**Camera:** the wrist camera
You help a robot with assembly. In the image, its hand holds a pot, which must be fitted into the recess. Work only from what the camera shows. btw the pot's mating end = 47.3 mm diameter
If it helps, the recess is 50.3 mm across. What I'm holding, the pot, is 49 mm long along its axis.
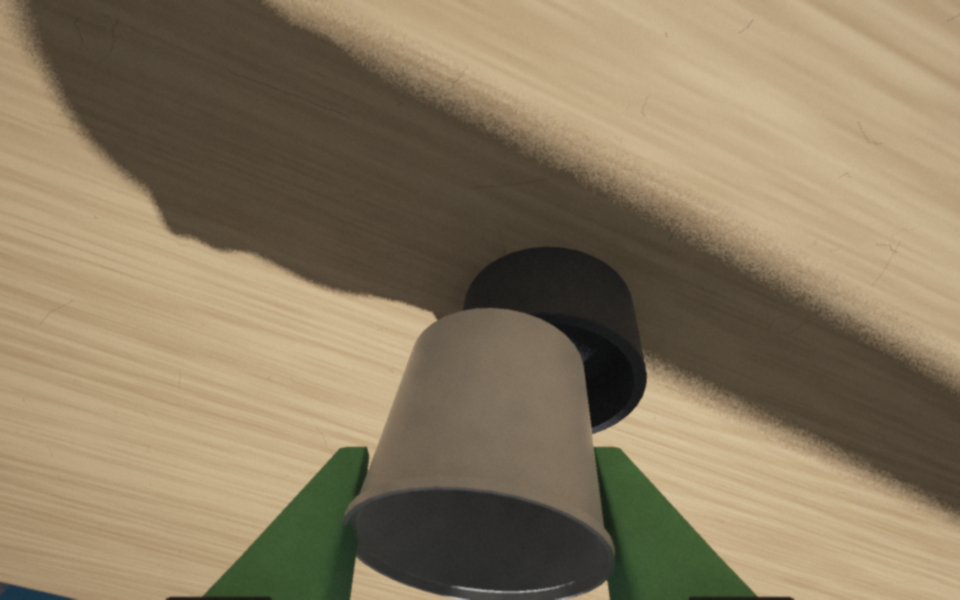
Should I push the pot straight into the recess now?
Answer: No. Move the pot 15 mm to the right and 11 mm further from the camera. Then push it straight in.
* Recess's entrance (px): [546, 384]
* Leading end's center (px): [495, 371]
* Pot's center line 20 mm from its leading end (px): [488, 434]
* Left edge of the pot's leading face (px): [411, 365]
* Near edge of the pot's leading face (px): [495, 308]
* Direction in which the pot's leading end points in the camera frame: [0.11, -0.66, 0.74]
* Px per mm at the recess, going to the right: 3.4
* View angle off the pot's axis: 50 deg
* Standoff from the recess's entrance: 6 mm
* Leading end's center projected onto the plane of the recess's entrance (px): [497, 355]
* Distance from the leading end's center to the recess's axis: 18 mm
